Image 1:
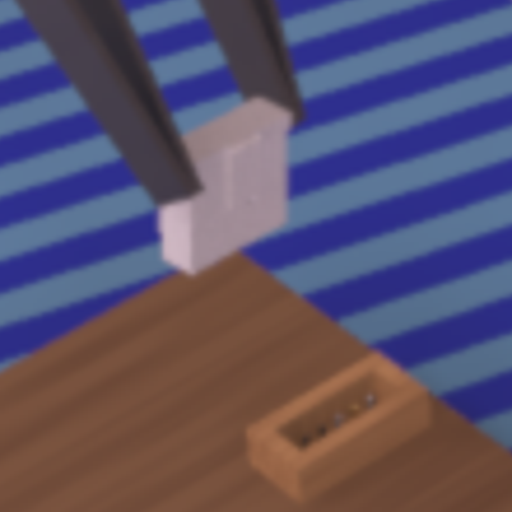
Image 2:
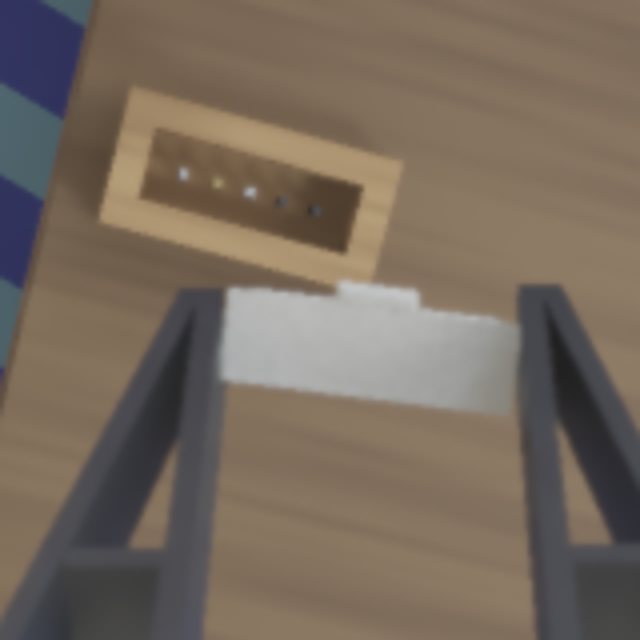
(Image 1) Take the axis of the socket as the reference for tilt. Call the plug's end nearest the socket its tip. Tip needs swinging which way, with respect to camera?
Away from the camera.
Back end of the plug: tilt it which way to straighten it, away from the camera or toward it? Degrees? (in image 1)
Toward the camera, 6°
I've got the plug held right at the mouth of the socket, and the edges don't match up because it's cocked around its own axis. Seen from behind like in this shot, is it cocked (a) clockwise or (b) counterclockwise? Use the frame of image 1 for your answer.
b
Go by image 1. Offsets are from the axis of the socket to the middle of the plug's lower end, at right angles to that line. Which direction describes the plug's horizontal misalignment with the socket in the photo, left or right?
Left
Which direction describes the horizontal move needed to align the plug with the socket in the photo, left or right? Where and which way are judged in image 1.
Right
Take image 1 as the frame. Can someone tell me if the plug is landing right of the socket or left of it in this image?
It's landing left of it.
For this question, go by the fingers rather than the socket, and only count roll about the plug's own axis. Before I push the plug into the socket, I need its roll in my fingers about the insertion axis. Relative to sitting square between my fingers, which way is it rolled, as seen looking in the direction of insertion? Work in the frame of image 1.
Clockwise
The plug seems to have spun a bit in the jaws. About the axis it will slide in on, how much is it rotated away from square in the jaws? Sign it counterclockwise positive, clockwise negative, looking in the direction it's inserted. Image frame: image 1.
-8°
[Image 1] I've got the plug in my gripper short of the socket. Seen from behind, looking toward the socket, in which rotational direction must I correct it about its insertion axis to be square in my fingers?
Counter-clockwise
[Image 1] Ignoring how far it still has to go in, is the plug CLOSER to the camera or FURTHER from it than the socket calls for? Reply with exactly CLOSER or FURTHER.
FURTHER
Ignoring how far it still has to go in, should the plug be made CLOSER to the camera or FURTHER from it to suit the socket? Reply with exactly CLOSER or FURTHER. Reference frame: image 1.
CLOSER
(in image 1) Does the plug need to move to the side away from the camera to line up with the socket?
No
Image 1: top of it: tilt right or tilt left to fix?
left
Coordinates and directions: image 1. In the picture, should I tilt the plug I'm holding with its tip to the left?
No
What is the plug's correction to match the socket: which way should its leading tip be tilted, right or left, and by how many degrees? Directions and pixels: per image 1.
Right, 5 degrees
